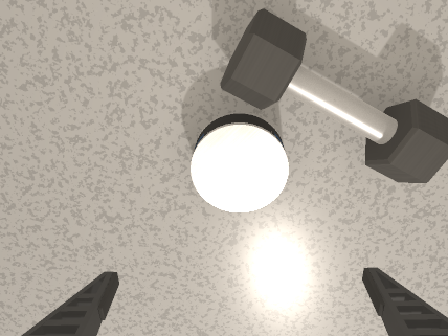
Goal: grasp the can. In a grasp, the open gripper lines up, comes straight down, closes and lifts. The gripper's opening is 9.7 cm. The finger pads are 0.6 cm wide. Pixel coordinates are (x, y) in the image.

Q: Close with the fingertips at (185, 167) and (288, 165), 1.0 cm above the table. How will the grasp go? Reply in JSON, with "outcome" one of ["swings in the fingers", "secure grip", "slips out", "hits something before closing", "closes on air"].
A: {"outcome": "secure grip"}
